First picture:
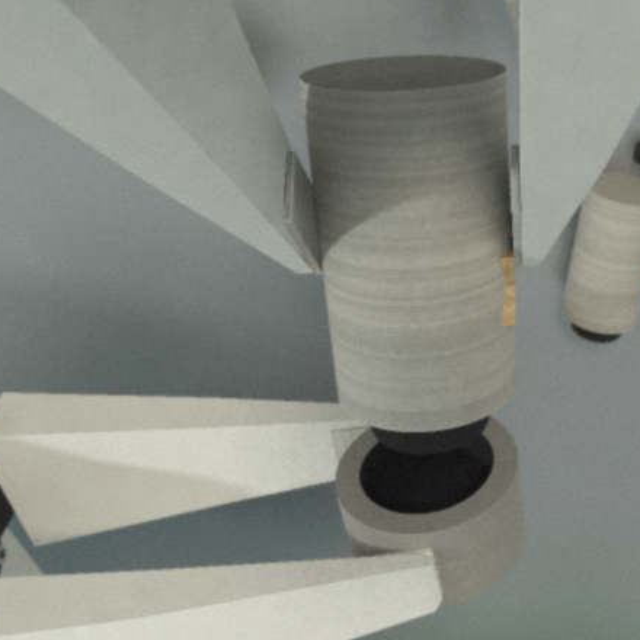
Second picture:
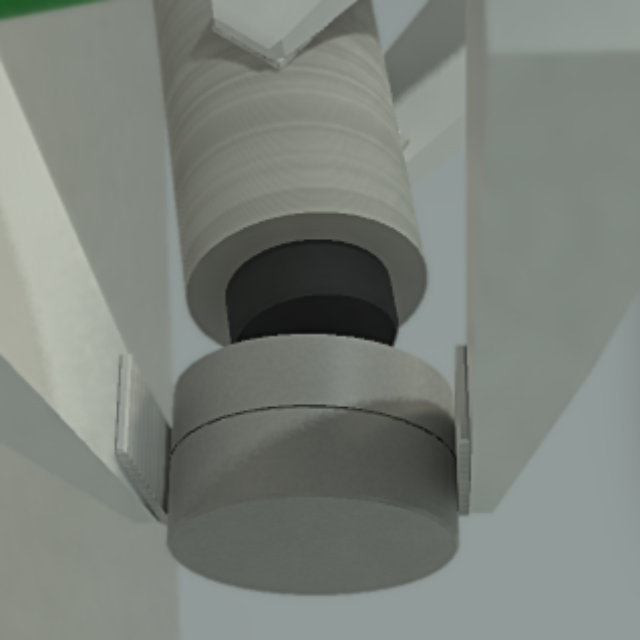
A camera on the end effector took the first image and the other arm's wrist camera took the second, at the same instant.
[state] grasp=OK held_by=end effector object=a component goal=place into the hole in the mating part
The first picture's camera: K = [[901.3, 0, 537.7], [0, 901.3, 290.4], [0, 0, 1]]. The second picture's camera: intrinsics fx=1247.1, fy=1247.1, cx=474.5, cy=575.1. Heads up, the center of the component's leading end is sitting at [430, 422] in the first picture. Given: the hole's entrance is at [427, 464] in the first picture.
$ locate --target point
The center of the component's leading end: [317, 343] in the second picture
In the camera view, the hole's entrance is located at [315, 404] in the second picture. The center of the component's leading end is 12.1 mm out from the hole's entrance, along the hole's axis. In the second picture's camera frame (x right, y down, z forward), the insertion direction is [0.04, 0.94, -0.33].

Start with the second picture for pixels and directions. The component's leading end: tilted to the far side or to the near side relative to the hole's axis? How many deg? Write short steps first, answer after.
Leading end at [317, 343]
50 mm back along its center line: [279, 105]
If it were straight, that would be at [318, 87]
The difference has a component of 17.1 px to the far side
At about 3.97 px/mm, that's 17.1 / 3.97 = 4.3 mm
Its tail end leans asin(4.3 / 50) = 5° that way, so its leading end points to the near side
Final answer: 5° to the near side
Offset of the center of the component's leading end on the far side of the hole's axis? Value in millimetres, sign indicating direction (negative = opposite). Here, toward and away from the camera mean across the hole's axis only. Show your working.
The second picture: leading end at [317, 343], hole at [315, 404]
The first picture: leading end at [430, 422], hole at [427, 464]
Let g be the gap along the axis, d the offset away from the second picture's camera, and s the offset to the right in the second picture
s ≈ 0.1 mm
In the second picture it looks 9.7 mm out along the axis: 0.89 g - 0.45 d = 9.7
In the first picture it looks 2.6 mm across the axis (right is positive): 1.0 d - 0.04 s = 2.6
Solving: g = 12.2 mm, d = 2.6 mm
Final answer: 2.6
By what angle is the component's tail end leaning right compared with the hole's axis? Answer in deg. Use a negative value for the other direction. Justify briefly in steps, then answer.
Leading end at [317, 343]
50 mm back along its center line: [279, 105]
If it were straight, that would be at [318, 87]
The difference has a component of 39.5 px left
At about 5.83 px/mm, that's 39.5 / 5.83 = 6.8 mm
Its tail end leans asin(6.8 / 50) = 8° that way, so its leading end points right
Final answer: -8
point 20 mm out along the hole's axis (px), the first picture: [414, 397]
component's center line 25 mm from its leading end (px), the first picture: [423, 322]
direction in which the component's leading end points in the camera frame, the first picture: [0.02, 0.92, 0.39]
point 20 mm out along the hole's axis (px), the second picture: [316, 292]
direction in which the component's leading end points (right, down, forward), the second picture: [0.18, 0.90, -0.39]
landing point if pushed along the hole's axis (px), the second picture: [316, 412]
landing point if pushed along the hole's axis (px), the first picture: [438, 462]
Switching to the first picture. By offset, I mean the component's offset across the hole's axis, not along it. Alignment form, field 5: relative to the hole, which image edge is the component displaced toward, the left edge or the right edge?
Right edge
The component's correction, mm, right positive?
-2.6 mm
